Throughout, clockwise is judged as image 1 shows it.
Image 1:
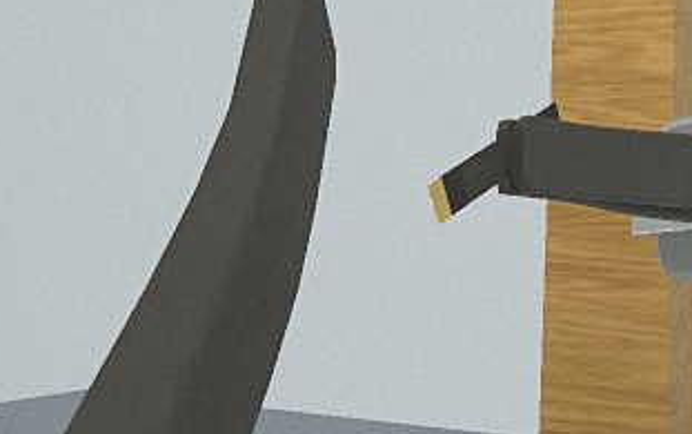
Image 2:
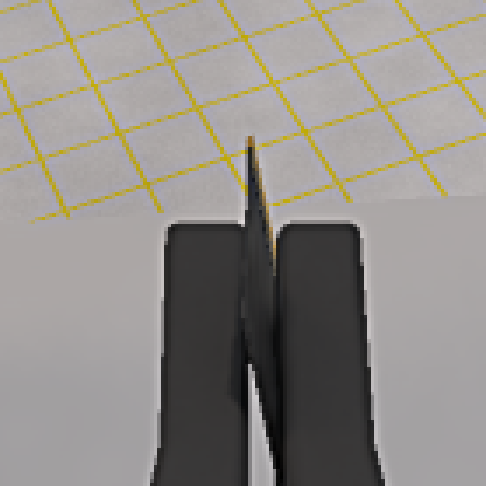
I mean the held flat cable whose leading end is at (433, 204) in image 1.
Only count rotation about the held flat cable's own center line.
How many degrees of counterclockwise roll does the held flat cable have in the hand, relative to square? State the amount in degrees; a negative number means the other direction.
-12

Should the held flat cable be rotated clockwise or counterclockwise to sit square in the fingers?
Counterclockwise
